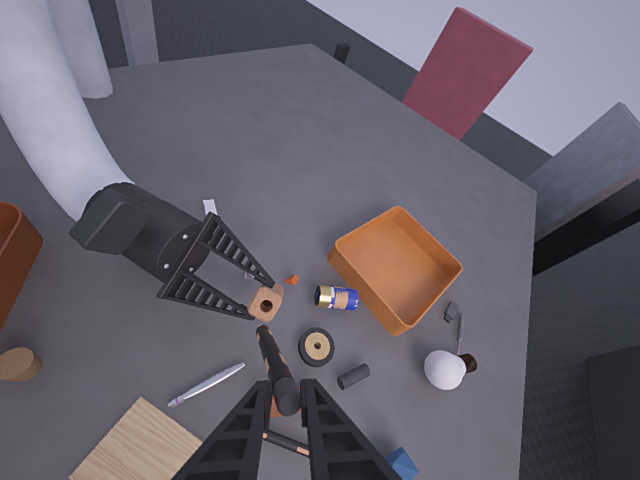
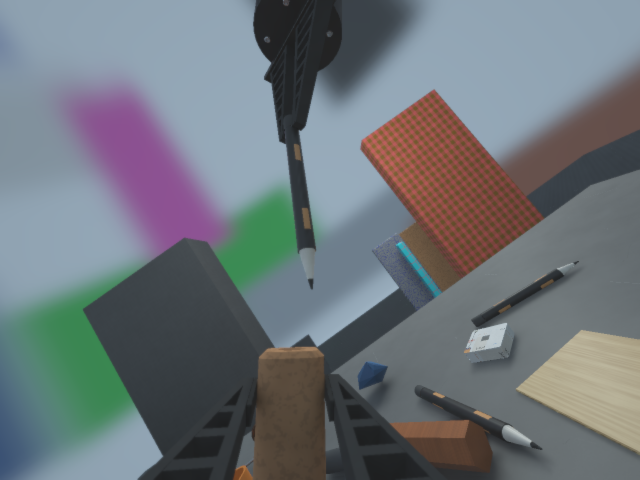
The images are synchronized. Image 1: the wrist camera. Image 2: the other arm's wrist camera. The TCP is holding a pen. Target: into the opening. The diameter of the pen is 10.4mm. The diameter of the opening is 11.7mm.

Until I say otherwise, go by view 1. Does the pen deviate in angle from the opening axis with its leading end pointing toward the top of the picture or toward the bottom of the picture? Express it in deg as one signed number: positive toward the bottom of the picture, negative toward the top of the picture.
1

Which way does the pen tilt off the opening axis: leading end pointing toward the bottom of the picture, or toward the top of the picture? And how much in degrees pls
Down, 1°

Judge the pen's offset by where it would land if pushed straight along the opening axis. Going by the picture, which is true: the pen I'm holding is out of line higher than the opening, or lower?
lower

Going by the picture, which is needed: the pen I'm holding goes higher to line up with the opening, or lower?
higher

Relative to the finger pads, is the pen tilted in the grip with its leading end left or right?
Left

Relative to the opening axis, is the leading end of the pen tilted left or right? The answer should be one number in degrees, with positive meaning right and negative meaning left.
-11

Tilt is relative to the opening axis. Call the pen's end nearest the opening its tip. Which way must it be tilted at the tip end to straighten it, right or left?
right

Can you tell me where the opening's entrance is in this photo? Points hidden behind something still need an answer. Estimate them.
[266, 306]

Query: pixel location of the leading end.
[260, 324]

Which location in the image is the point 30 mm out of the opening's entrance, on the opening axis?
[262, 313]

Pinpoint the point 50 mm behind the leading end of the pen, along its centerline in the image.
[267, 342]

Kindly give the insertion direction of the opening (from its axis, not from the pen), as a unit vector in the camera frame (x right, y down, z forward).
[-0.12, 0.07, 0.99]

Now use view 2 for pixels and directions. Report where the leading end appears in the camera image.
[311, 289]

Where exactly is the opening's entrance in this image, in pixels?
[292, 348]

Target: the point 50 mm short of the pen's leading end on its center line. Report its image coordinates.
[301, 208]

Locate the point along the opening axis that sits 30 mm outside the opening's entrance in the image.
[293, 284]

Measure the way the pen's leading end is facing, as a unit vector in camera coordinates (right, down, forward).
[0.14, 0.88, -0.45]

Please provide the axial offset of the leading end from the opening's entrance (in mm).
28 mm

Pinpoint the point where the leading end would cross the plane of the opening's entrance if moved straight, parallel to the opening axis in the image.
[312, 347]

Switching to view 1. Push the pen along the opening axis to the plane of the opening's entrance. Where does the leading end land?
[263, 316]
